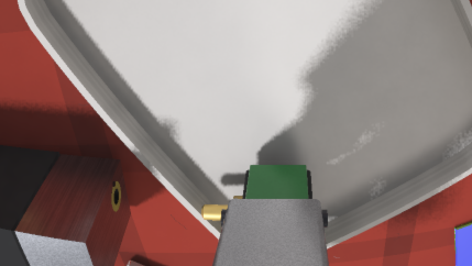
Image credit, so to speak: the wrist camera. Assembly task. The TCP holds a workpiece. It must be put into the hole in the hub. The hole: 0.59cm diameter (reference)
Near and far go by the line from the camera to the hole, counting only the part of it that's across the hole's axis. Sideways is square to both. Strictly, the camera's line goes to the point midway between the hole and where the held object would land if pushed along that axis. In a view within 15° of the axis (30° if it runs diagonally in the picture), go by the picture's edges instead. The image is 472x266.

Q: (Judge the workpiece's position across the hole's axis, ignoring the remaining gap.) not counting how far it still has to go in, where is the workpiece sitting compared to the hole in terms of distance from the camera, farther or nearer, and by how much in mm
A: farther, 2.2 mm
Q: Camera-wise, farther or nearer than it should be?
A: Farther
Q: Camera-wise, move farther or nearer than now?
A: Nearer
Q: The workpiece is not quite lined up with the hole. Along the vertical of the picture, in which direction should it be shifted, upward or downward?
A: Upward
